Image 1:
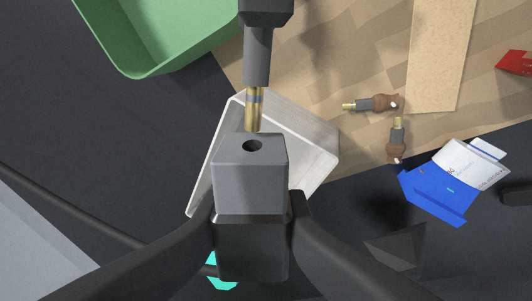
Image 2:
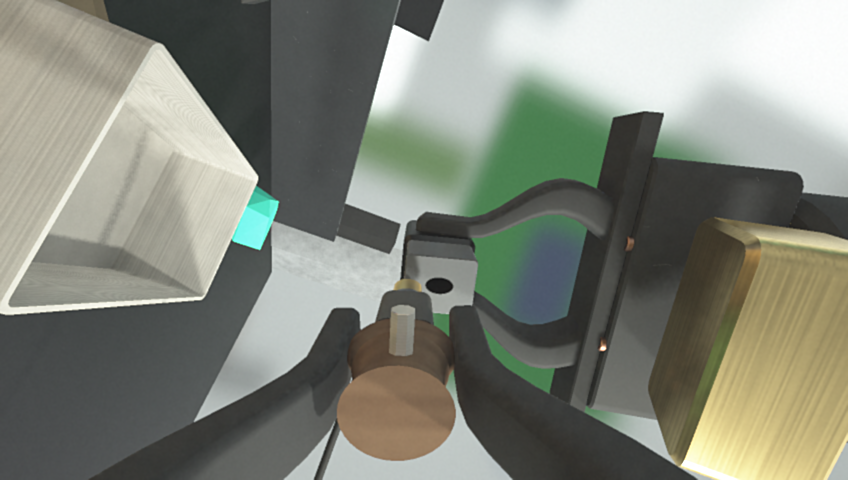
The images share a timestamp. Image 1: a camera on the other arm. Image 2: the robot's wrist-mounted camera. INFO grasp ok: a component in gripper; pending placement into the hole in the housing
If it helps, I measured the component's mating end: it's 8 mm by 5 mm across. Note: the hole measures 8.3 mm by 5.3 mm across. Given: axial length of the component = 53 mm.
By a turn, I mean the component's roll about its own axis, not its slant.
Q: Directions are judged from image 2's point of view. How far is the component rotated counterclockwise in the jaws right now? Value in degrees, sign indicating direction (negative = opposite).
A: -4
